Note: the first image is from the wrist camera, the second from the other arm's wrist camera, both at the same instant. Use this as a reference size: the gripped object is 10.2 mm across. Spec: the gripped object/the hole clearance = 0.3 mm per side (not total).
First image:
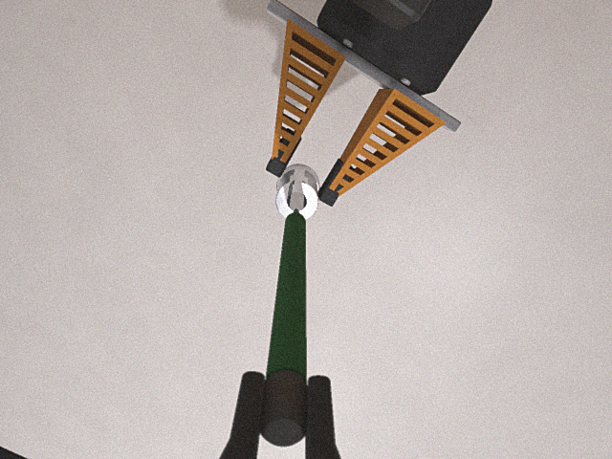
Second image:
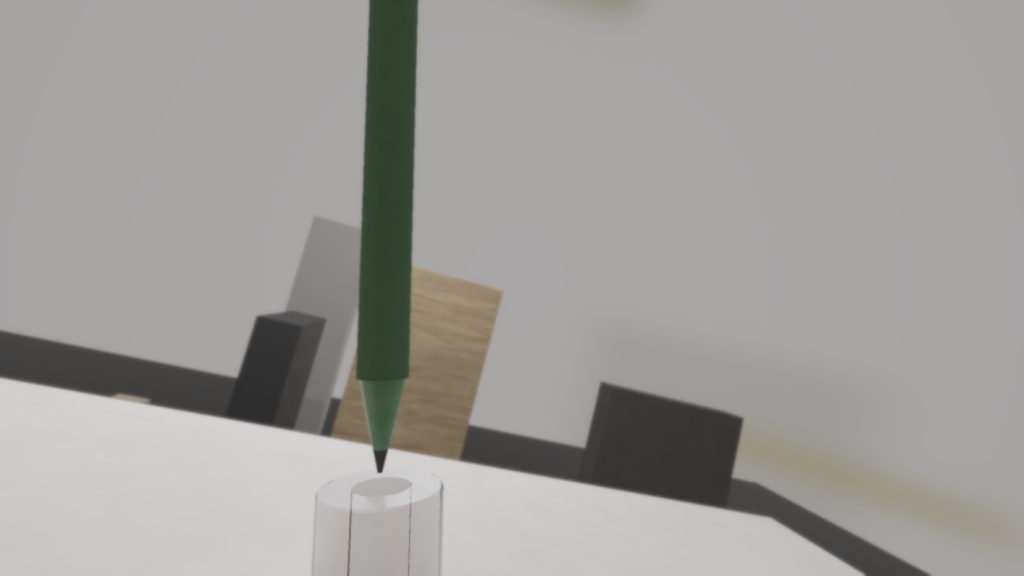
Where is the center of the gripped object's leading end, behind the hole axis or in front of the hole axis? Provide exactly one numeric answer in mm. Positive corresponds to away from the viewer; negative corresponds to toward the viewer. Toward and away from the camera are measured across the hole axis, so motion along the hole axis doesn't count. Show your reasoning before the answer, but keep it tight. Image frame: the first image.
The first image: leading end at (296, 209), hole at (297, 201)
The second image: leading end at (380, 472), hole at (381, 486)
Let g be the gap along the axis, d the offset away from the first image's camera, and s the offset to the right in the first image
s ≈ -0.1 mm
In the first image it looks 4.0 mm out along the axis: 0.34 g + 0.94 d = 4.0
In the second image it looks 2.4 mm out along the axis: 0.95 g + 0.3 d - 0.04 s = 2.4
Solving: g = 1.3 mm, d = 3.8 mm
Answer: +3.8
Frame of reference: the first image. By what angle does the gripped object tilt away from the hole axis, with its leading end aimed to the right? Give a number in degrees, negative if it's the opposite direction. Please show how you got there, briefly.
Leading end at (296, 209)
50 mm back along its center line: (293, 251)
If it were straight, that would be at (292, 252)
The difference has a component of 0.9 px to the right
At about 2.42 px/mm, that's 0.9 / 2.42 = 0.4 mm
Its tail end leans asin(0.4 / 50) = 0° that way
Answer: 0
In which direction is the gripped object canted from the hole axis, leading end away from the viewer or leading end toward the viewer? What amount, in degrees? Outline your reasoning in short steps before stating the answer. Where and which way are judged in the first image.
Leading end at (296, 209)
50 mm back along its center line: (293, 251)
If it were straight, that would be at (292, 252)
The difference has a component of 1.1 px toward the viewer
At about 2.16 px/mm, that's 1.1 / 2.16 = 0.5 mm
Its tail end leans asin(0.5 / 50) = 1° that way, so its leading end points away from the viewer
Answer: 1° away
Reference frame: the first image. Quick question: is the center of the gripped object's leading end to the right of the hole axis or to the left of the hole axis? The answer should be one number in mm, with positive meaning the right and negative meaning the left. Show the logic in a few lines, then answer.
Leading end at (296, 209), hole at (297, 201)
Gap along the axis ≈ 1.4 mm
Pushed straight in, it lands at (296, 208)
Its miss has a component of 0.2 px to the left
Scale that way ≈ 1.88 px/mm
Offset = 0.2 / 1.88 = 0.1 mm
Answer: -0.1
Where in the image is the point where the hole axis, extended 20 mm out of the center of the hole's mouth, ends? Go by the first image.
(295, 215)
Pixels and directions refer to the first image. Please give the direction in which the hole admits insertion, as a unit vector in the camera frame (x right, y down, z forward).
[0.01, -0.41, 0.91]
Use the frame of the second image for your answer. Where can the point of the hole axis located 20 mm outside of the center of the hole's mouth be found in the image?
(385, 376)
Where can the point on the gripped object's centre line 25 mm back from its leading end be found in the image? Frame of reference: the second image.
(383, 342)
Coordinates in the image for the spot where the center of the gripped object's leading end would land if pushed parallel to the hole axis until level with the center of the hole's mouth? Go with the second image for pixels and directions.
(379, 480)
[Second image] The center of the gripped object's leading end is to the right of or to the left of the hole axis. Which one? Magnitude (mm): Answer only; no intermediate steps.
0.4 mm left
